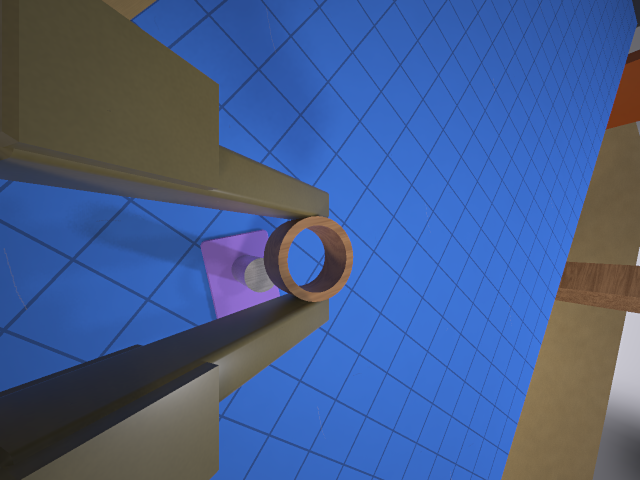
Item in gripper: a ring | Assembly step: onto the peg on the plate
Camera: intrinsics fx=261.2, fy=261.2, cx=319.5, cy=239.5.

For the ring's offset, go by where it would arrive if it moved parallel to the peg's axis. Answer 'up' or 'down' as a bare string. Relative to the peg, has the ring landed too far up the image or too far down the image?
up
